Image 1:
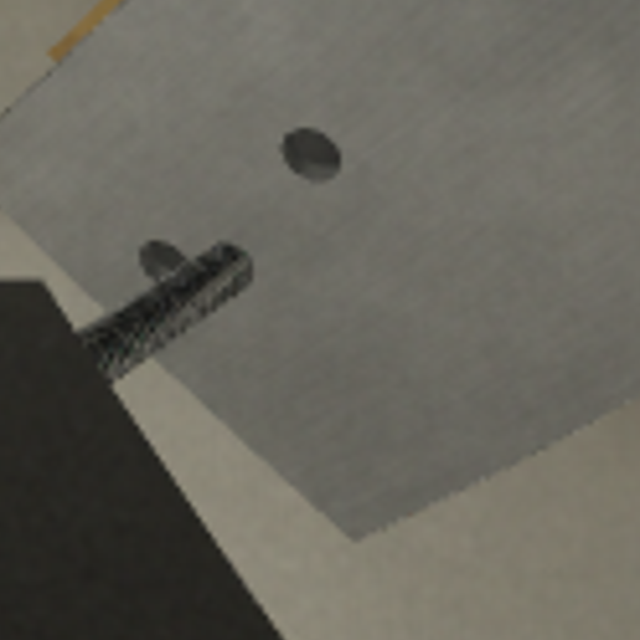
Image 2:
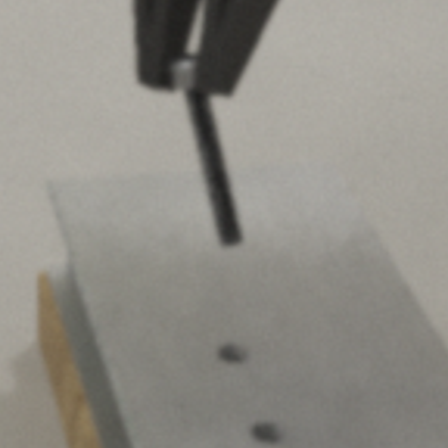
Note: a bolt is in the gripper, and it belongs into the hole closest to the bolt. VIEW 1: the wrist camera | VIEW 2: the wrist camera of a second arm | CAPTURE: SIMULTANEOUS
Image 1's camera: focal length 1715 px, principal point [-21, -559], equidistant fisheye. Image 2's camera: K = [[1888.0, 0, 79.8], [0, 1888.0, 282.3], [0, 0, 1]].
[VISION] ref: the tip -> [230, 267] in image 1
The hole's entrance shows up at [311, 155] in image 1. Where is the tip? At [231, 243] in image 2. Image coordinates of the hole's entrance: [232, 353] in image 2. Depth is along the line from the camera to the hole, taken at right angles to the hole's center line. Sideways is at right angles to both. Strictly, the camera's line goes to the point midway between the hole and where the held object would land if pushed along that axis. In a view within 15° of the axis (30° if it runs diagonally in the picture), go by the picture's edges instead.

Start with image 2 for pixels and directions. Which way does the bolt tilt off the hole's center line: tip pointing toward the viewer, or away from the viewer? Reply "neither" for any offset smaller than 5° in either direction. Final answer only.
Toward
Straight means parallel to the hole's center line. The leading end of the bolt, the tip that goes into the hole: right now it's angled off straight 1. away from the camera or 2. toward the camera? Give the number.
2
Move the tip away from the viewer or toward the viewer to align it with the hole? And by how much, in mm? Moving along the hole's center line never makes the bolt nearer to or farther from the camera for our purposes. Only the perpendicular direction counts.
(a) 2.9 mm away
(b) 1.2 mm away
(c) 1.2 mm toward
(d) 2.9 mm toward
d
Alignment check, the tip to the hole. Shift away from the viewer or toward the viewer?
Toward
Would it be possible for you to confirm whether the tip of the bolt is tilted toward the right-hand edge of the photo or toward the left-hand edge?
It is tilted toward the right-hand edge.
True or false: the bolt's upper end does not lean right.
true
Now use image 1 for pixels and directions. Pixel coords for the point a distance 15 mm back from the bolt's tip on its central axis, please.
[124, 338]
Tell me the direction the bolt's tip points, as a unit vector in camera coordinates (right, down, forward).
[0.56, 0.11, 0.82]
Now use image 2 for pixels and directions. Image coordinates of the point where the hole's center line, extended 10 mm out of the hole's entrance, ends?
[236, 298]
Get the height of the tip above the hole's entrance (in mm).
17.9 mm
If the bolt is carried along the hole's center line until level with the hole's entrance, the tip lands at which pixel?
[225, 342]
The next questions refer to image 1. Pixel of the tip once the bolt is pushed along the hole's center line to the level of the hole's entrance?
[332, 133]
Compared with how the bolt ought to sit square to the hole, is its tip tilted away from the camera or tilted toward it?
Away from the camera
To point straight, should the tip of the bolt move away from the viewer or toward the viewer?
toward
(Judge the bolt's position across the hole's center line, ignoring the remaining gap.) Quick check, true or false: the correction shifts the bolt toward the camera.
False
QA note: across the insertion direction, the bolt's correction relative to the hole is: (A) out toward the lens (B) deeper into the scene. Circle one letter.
B
